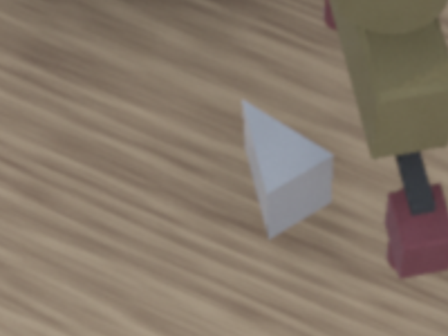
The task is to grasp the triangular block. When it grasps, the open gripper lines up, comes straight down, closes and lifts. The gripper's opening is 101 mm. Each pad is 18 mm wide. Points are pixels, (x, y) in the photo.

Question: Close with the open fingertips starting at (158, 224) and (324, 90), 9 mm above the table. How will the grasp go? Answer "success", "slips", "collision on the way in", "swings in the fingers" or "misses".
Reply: success
